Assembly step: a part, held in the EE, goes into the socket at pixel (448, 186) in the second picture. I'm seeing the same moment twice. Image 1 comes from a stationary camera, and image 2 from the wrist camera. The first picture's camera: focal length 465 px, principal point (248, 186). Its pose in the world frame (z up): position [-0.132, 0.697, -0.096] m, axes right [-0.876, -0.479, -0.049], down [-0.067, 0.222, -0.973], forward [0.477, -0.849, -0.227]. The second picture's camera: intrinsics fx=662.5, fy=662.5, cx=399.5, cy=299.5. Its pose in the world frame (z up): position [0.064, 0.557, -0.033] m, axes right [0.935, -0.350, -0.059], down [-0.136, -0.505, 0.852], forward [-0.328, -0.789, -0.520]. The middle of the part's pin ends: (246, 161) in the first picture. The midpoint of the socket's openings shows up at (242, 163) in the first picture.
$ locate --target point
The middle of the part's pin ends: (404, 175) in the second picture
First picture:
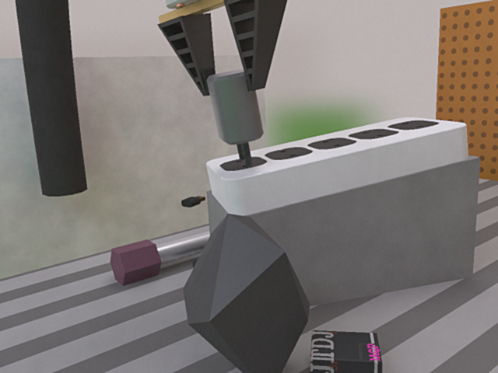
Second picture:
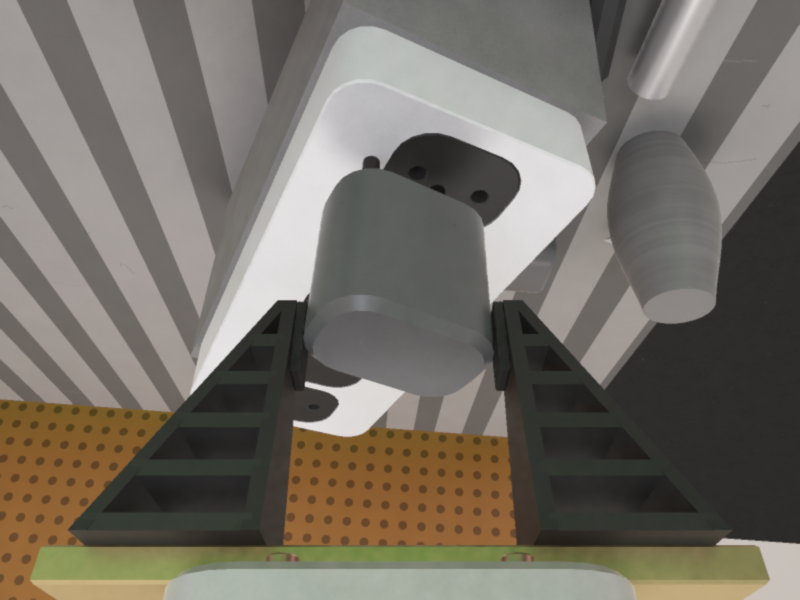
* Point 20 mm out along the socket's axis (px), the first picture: (237, 134)
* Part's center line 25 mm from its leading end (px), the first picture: (238, 124)
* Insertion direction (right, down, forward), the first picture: [0.17, 0.95, 0.26]
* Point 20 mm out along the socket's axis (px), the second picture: (452, 241)
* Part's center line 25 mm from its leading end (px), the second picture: (402, 244)
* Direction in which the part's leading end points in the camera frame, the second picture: [0.03, -0.76, 0.65]
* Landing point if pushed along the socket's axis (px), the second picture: (404, 167)
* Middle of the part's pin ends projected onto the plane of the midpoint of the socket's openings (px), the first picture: (246, 167)
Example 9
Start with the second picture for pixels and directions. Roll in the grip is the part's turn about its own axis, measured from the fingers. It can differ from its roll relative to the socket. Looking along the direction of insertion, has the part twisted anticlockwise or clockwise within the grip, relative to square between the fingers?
clockwise
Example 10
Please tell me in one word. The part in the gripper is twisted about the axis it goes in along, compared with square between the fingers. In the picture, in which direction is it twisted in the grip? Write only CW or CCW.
CW
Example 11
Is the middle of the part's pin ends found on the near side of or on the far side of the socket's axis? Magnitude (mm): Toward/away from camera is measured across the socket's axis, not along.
7.3 mm to the near side
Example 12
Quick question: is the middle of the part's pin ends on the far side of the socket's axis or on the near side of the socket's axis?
Near side
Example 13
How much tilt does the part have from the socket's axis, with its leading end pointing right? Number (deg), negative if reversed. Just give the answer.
1
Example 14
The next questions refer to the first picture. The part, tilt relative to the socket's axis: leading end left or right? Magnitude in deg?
1° right
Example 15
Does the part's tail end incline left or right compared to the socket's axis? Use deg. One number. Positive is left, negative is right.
1
